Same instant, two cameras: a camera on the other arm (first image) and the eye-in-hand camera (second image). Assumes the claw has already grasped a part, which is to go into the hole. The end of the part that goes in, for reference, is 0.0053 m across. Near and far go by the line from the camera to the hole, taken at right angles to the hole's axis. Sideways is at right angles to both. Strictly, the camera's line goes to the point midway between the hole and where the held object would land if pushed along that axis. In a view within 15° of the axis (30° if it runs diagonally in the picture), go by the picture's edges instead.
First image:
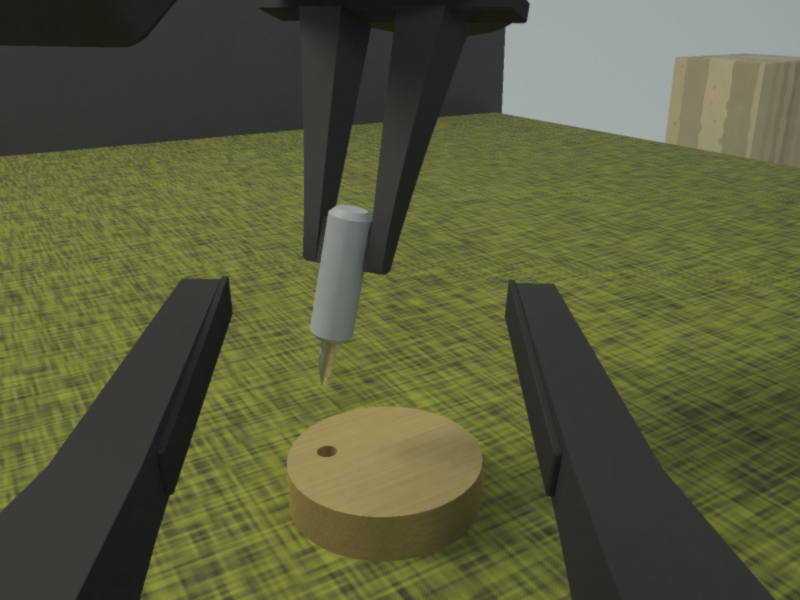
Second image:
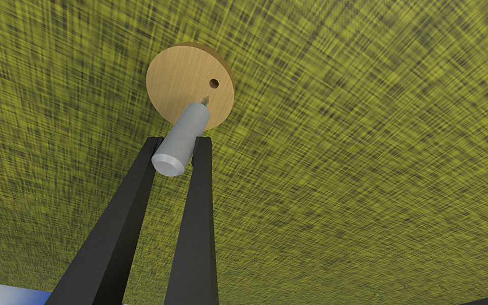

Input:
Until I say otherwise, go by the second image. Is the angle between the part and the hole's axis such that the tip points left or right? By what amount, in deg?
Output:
right, 3 degrees
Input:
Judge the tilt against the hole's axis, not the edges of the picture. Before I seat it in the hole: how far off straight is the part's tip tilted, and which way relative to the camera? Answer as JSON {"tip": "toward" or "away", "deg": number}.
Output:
{"tip": "toward", "deg": 11}
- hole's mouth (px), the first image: (327, 451)
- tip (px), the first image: (322, 385)
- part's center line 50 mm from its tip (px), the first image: (347, 237)
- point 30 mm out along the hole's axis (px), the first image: (323, 371)
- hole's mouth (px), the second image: (213, 83)
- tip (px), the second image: (208, 95)
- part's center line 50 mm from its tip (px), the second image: (175, 153)
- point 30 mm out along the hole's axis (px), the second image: (206, 100)
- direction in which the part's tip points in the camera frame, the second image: [0.15, -0.70, 0.70]
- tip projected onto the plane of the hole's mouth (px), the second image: (213, 82)
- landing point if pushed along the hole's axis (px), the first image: (325, 452)
